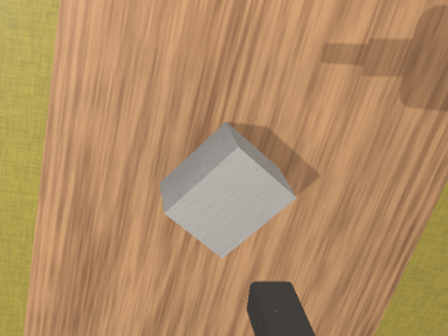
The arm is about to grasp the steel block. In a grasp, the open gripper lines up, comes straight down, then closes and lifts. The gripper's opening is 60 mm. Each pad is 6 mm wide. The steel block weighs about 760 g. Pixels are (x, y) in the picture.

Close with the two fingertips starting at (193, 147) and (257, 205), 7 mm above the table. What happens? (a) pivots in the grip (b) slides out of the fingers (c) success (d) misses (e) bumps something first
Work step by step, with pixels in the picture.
Way in: clear.
The fingers overlap it by 27 mm from their tips.
Width at the pads: 49 mm
Once gripped, the pads press on it head-on.
Weight: about 760 g
Center of mass: (224, 190), 5 mm horizontally from the middle of where it's gripped
The pads can hold that.
Answer: c
